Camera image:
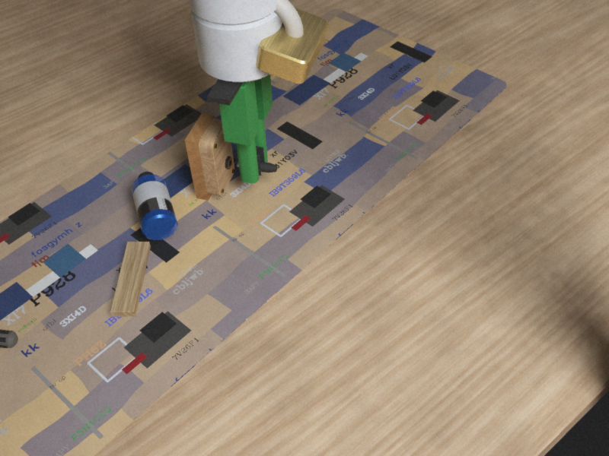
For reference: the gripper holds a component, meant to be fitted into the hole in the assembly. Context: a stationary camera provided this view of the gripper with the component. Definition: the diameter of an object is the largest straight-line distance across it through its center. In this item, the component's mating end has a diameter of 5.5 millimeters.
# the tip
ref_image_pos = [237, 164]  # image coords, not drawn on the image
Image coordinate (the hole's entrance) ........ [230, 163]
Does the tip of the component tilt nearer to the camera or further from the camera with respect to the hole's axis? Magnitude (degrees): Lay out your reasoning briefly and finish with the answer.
If it were straight, the component would be seen about 71° from end-on
It's seen about 76° from end-on
Its tail end leans 76 - 71 = 5° further from the camera, so its tip points nearer to the camera
=> Nearer, 5°
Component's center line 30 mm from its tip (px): [267, 167]
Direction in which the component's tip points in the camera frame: [-0.98, -0.12, 0.15]
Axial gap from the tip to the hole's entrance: 7.0 mm
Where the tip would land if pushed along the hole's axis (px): [230, 162]
